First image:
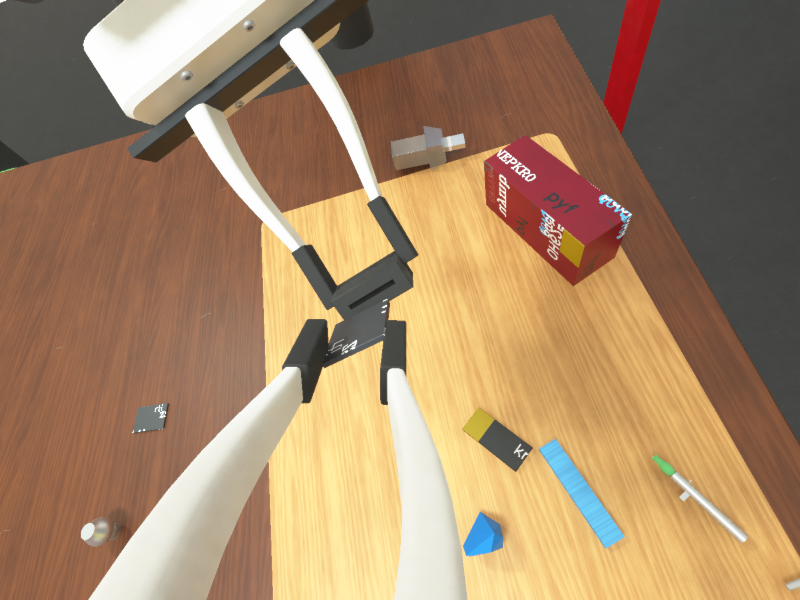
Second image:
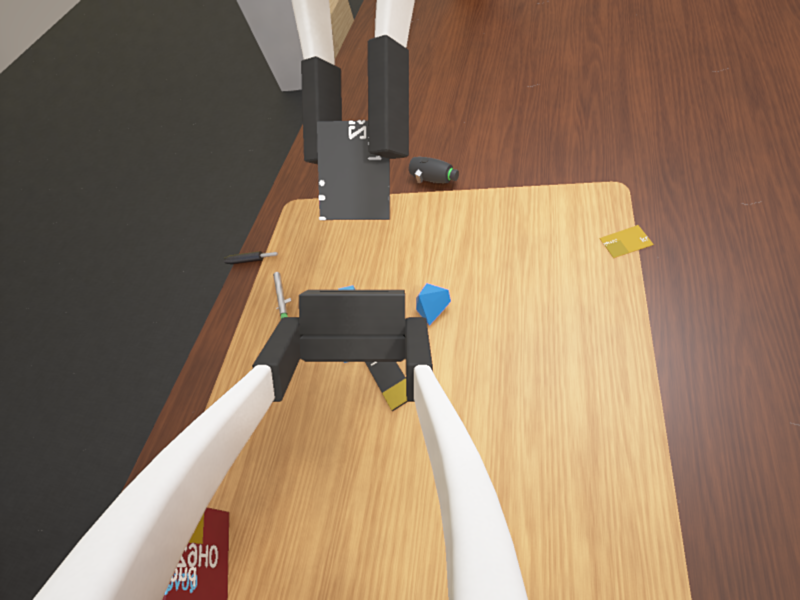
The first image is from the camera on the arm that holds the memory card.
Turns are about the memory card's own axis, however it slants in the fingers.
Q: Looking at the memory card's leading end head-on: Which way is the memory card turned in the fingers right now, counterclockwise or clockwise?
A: Clockwise

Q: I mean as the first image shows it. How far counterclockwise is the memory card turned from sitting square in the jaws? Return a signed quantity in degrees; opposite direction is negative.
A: +29

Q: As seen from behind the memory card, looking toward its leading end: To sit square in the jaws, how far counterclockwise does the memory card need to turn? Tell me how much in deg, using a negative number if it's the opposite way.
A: -29

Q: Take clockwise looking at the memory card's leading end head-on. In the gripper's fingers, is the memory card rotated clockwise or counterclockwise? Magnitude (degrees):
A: Clockwise, 29°
